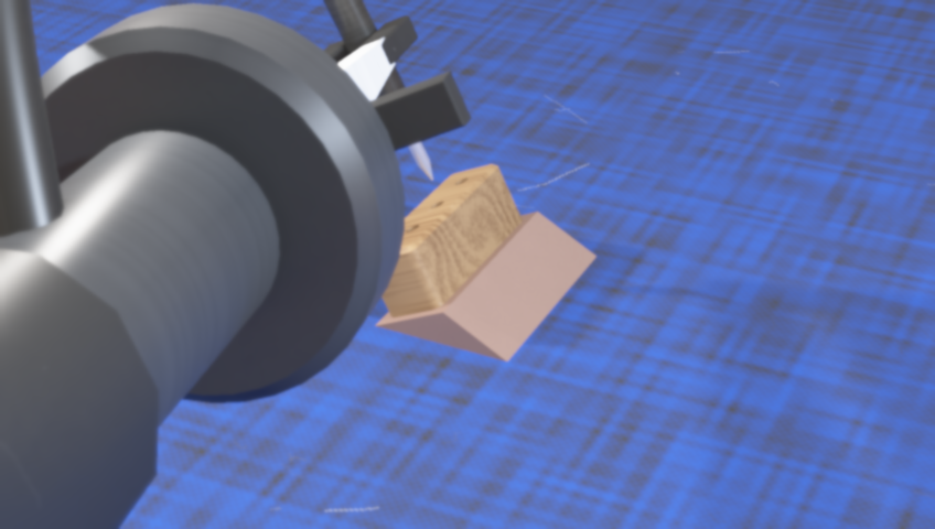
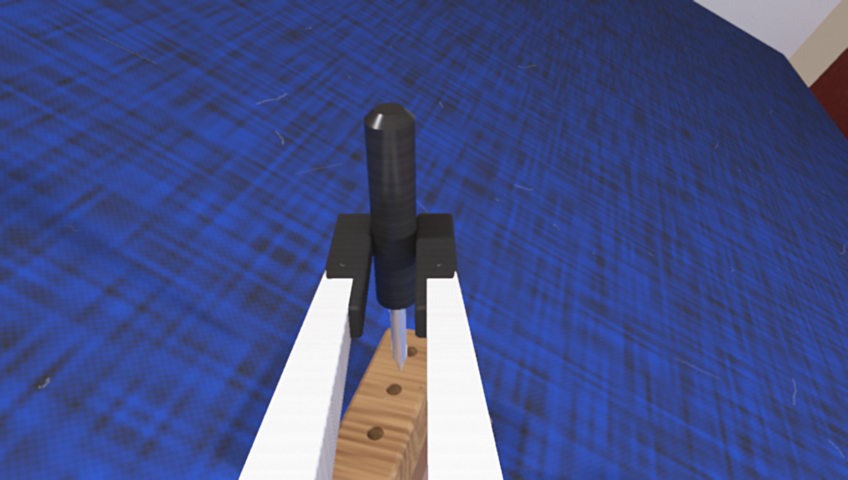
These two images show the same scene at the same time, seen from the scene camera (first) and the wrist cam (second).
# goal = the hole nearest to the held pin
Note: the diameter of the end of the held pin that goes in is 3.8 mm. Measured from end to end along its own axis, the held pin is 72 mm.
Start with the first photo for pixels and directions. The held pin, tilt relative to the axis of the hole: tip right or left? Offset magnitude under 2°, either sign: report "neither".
neither
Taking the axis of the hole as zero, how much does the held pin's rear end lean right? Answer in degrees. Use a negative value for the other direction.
-1
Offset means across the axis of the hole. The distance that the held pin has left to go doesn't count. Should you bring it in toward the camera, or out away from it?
Out away from it
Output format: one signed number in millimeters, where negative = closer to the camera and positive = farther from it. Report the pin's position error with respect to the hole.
-0.9
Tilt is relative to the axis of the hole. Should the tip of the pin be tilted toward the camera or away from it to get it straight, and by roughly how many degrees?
Toward the camera, 3°
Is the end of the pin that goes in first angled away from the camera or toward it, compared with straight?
away
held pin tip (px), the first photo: x=432, y=179
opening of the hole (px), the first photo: x=437, y=204
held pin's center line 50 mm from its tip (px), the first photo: x=353, y=20
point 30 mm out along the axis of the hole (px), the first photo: x=392, y=109
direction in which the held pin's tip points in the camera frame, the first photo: [0.42, 0.84, 0.35]
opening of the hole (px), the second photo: x=394, y=389
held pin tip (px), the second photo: x=400, y=370
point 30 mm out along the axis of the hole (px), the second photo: x=390, y=301
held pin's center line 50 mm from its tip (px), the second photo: x=393, y=208
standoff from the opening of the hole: 7.3 mm
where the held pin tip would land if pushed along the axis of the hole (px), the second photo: x=400, y=390
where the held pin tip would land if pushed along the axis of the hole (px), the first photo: x=443, y=202
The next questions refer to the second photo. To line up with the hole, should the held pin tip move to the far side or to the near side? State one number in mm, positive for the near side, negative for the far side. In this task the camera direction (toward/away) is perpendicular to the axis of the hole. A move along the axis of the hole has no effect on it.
-0.3
